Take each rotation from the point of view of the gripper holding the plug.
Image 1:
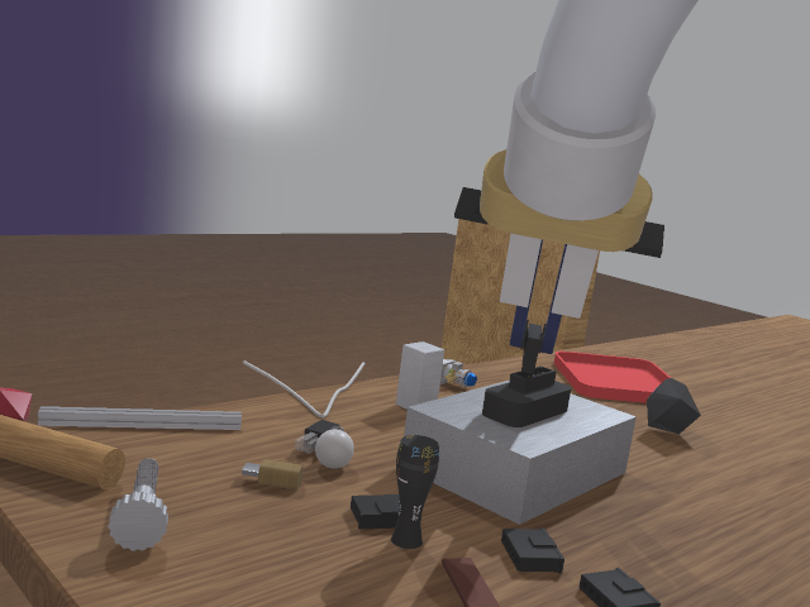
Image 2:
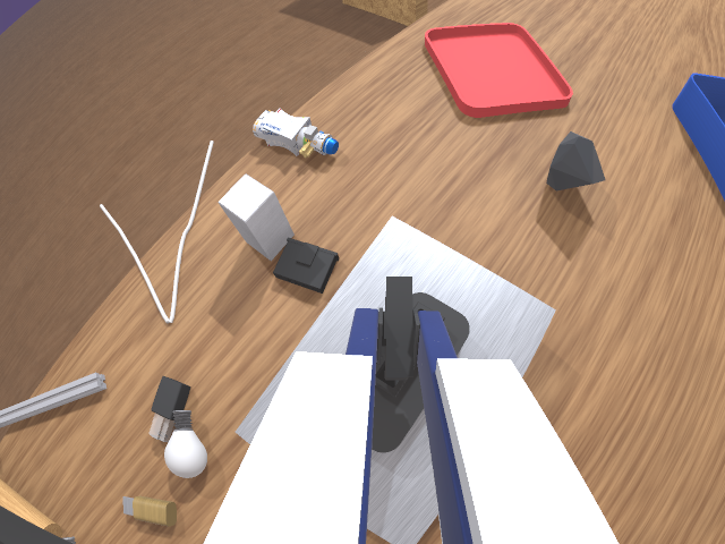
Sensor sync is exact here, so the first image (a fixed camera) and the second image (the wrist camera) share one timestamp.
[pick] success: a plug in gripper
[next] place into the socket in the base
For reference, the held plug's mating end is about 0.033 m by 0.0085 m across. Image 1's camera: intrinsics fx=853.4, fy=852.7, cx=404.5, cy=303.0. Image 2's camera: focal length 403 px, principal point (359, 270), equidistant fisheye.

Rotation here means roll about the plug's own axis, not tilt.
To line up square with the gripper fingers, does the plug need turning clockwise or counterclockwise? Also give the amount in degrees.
Clockwise, 2°
